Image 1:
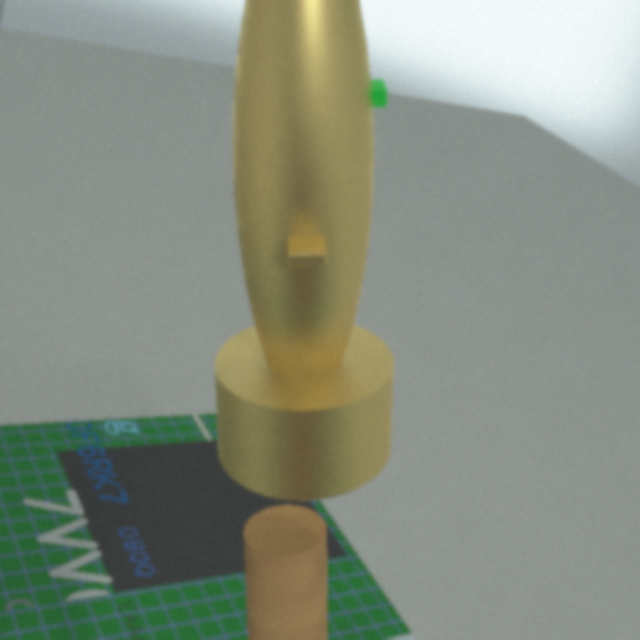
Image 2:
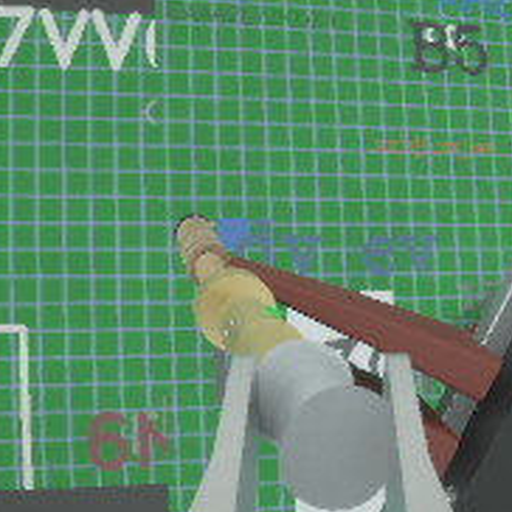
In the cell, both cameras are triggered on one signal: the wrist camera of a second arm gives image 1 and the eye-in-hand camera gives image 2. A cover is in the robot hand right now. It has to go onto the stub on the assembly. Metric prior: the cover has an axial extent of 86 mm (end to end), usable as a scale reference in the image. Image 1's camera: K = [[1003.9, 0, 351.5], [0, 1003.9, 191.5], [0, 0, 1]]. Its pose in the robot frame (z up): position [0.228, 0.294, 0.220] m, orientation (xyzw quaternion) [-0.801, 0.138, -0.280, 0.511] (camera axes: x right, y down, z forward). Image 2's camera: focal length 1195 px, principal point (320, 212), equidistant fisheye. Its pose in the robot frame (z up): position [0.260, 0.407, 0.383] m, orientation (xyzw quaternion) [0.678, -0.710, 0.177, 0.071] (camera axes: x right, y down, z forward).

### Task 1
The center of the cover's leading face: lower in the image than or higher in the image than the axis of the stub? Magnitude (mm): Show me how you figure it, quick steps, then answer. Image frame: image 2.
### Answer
Leading end at (230, 304), stub at (228, 308)
Gap along the axis ≈ 6.9 mm
Pushed straight on, it lands at (227, 298)
Its miss has a component of 10.5 px toward the top of the picture
Scale that way ≈ 5.21 px/mm
Offset = 10.5 / 5.21 = 2.0 mm
So: 2.0 mm higher
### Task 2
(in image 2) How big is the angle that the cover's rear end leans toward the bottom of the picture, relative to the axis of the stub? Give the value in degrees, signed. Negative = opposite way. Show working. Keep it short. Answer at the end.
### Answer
Leading end at (230, 304)
50 mm back along its center line: (281, 371)
If it were straight, that would be at (258, 364)
The difference has a component of 8.4 px toward the bottom of the picture
At about 6.84 px/mm, that's 8.4 / 6.84 = 1.2 mm
Its rear end leans asin(1.2 / 50) = 1° that way, so its leading end points toward the top of the picture
So: 1
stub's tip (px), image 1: (285, 529)
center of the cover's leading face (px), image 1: (304, 447)
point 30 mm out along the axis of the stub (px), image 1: (276, 178)
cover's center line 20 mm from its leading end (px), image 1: (303, 219)
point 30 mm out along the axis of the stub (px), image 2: (242, 340)
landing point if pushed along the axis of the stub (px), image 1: (306, 521)
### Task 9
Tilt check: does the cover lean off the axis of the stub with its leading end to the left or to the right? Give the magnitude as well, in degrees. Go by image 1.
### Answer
1 degree left
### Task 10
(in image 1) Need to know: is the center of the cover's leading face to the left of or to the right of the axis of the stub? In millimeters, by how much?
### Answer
1.7 mm right
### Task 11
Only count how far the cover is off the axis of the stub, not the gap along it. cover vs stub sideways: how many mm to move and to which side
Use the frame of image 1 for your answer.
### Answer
1.7 mm, left
